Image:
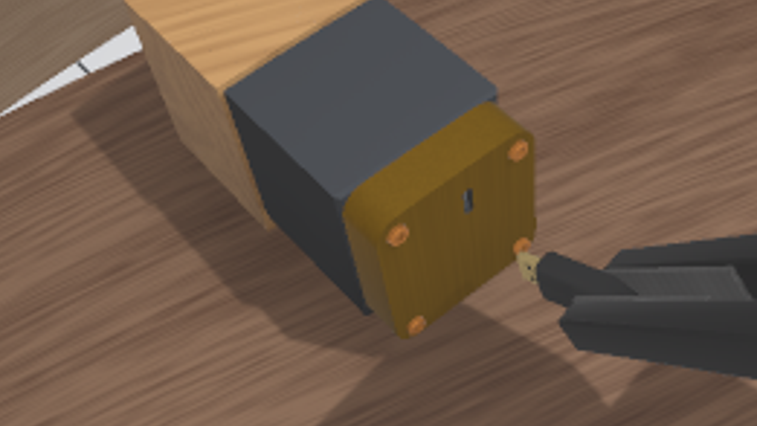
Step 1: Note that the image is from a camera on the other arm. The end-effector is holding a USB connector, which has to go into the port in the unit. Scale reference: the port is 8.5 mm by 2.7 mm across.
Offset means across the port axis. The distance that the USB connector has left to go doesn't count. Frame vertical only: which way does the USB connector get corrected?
Toward the top

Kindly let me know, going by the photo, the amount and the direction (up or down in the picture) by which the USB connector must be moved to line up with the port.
Up, 2 mm

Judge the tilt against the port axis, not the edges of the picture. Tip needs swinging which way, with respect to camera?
Toward the camera.

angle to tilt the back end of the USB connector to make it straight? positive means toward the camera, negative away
-11°

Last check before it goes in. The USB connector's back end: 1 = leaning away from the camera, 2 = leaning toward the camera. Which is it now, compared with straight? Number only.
2

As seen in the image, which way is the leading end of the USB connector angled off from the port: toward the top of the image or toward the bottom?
bottom

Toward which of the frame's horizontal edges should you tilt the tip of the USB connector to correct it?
Toward the top edge

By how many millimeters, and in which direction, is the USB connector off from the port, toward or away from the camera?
4 mm away from the camera

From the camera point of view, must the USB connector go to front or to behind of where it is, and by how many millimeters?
To front, 4 mm

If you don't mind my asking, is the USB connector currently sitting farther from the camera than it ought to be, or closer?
farther
